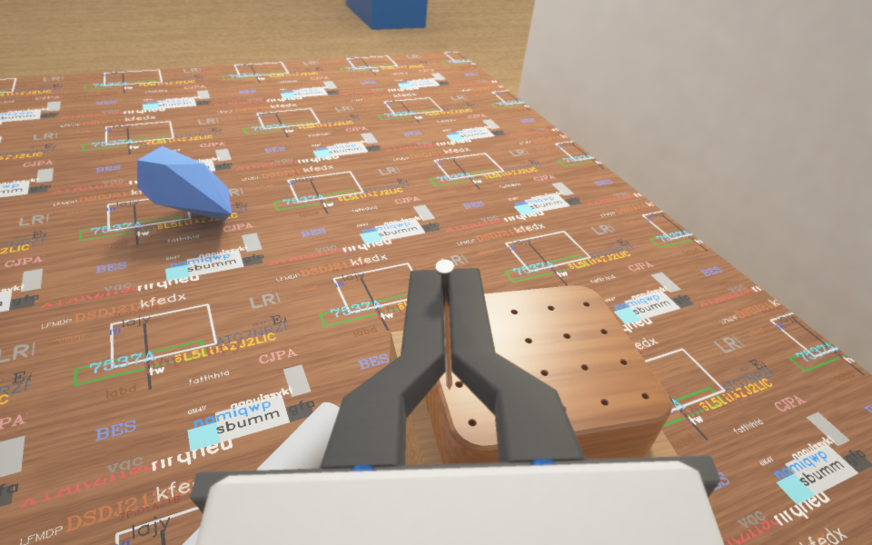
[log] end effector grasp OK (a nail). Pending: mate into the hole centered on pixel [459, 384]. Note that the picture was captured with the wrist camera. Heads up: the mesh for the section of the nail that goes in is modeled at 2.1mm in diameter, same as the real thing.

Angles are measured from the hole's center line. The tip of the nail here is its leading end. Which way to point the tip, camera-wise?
Toward the camera.

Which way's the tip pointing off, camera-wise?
Away from the camera.

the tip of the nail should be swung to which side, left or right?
left

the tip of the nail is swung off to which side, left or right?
right

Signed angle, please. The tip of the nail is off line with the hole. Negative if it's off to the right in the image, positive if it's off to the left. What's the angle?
-6.1°

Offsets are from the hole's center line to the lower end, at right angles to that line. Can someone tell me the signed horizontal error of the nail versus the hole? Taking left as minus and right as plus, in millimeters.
-3.0 mm

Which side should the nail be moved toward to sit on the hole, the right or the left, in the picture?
right

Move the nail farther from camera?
Yes

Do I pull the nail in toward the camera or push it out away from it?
Push it out away from the camera, 5.6 mm.
